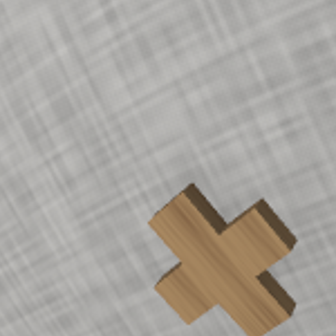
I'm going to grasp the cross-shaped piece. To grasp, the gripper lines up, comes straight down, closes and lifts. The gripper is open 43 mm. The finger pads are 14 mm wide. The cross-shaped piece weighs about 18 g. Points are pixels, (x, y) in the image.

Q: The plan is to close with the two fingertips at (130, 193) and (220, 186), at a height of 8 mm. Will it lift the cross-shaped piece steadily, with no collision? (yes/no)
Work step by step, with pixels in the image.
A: Way in: clear.
The fingers overlap it by 3 mm from their tips.
They meet a corner or a slope.
That's too steep for friction to hold.
Answer: no
